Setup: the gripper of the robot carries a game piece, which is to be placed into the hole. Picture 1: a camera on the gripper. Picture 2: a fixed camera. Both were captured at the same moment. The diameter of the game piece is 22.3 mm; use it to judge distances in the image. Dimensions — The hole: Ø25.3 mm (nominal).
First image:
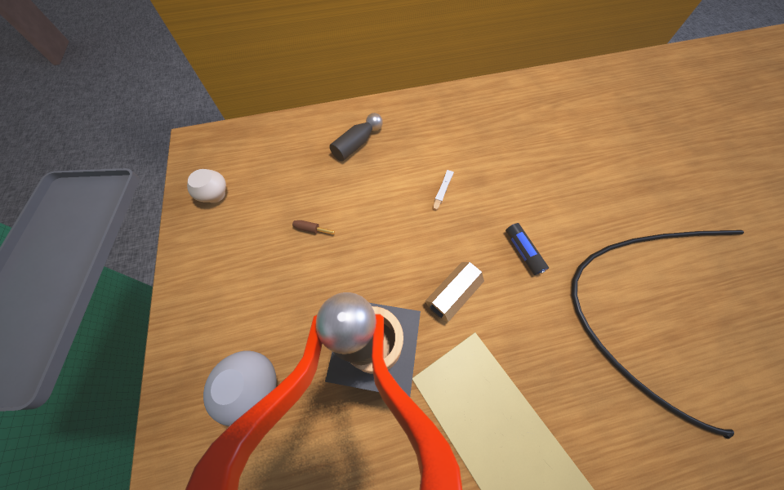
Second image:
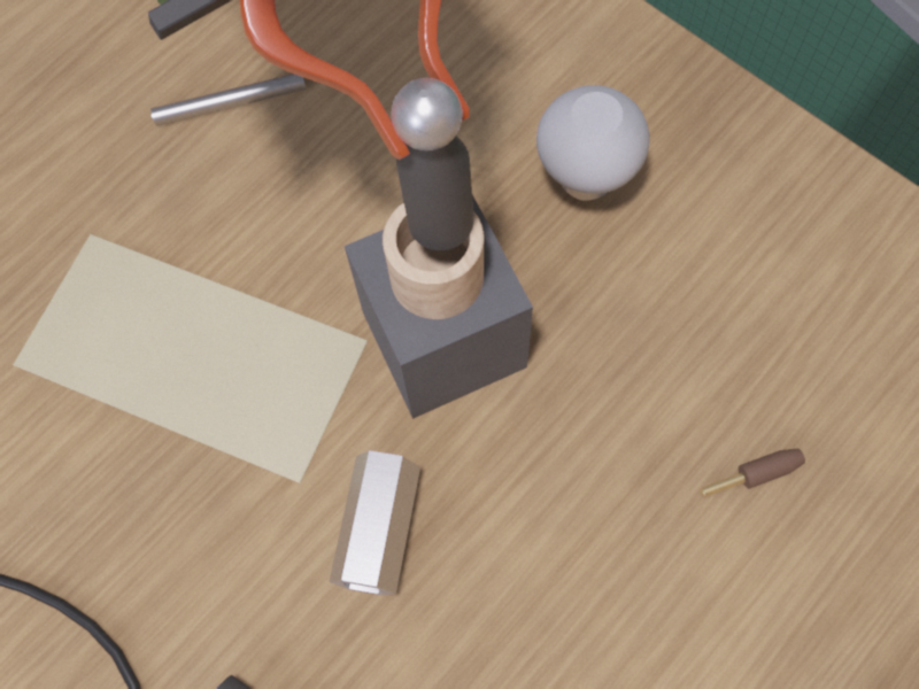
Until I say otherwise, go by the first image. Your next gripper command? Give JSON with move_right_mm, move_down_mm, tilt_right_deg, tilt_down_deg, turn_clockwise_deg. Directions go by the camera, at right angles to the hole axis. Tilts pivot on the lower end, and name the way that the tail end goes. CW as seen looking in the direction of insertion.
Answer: {"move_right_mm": 5.2, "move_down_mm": -2.8, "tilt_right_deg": -1, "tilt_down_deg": -1, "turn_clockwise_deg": 0}
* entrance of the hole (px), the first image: (372, 337)
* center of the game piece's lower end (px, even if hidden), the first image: (361, 342)
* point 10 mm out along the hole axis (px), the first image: (370, 334)
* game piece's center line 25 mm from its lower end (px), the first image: (357, 336)
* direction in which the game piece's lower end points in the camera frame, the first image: [0.00, 0.42, 0.91]
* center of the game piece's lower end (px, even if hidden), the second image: (441, 221)
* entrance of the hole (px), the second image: (433, 237)
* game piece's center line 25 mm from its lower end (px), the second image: (435, 183)
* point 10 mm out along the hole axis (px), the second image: (431, 223)
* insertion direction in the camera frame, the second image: [0.03, 0.35, 0.94]
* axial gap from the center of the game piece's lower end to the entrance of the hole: 1.3 mm
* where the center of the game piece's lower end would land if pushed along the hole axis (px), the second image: (441, 223)
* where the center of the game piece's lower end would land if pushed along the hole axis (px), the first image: (362, 342)
